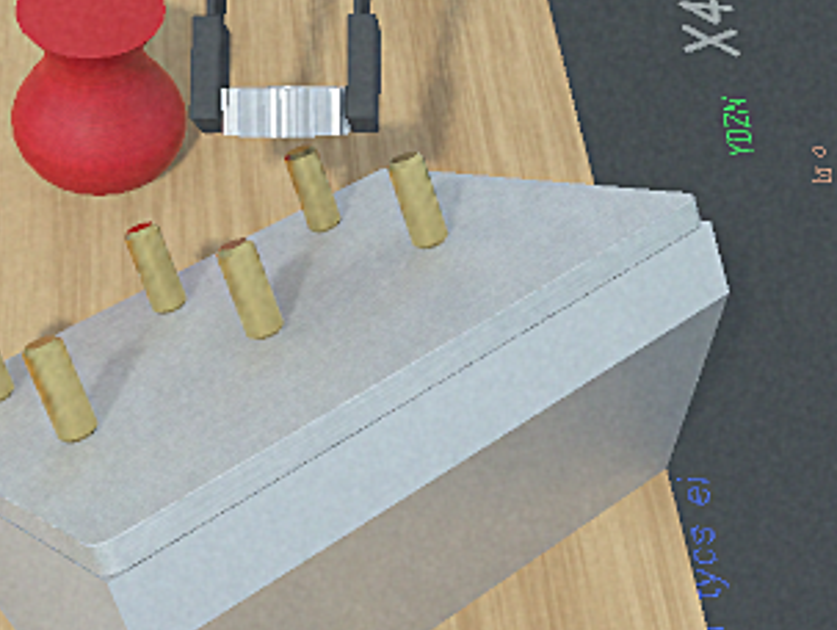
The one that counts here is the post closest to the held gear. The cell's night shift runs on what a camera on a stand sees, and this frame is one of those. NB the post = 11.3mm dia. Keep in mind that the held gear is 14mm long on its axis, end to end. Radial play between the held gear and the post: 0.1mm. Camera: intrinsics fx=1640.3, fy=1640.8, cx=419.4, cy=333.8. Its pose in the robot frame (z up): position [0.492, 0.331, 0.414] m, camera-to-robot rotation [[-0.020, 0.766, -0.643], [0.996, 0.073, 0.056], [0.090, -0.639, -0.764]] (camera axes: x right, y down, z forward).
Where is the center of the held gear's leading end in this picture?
(286, 133)
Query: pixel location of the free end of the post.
(298, 149)
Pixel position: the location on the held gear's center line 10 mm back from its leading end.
(285, 101)
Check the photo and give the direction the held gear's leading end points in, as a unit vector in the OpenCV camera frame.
[0.01, 0.98, 0.18]
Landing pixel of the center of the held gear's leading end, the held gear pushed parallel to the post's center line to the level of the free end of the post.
(294, 157)
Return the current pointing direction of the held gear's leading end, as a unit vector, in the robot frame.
[0.64, 0.09, -0.76]
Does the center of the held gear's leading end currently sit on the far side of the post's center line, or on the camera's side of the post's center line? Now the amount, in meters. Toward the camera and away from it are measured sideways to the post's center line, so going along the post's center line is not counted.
Unclear from this view: probably between 0.015 m to the camera's side and 0.002 m to the far side. I'd look again from closer, or from another side.
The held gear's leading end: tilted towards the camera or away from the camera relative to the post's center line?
towards
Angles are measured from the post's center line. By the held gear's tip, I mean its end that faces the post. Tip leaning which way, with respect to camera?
Toward the camera.
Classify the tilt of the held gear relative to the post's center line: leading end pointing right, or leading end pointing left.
left
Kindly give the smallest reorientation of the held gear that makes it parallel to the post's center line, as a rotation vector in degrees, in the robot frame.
[13, 10, 12]
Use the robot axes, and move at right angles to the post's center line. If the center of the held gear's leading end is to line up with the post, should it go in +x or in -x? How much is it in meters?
Hard to tell from this view: probably between 0.010 m -x and 0.001 m +x. A closer look or another angle would help.
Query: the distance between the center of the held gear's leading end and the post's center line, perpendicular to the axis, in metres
0.009 m
